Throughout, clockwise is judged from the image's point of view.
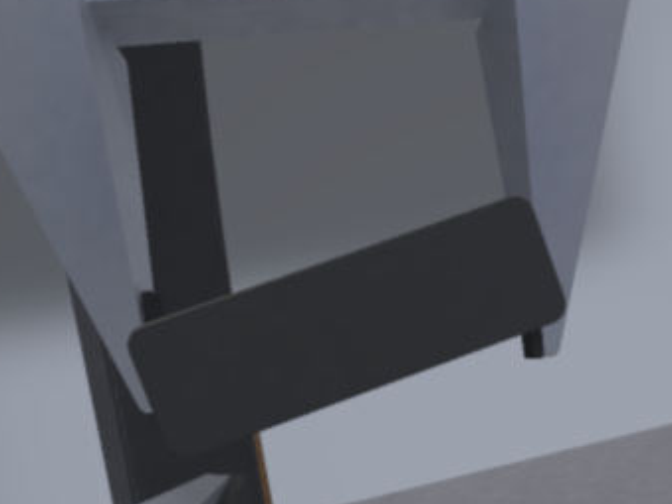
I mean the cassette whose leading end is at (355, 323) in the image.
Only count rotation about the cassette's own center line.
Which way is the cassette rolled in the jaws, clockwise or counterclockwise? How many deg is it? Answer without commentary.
Counterclockwise, 12°

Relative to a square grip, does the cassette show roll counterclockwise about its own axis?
Yes
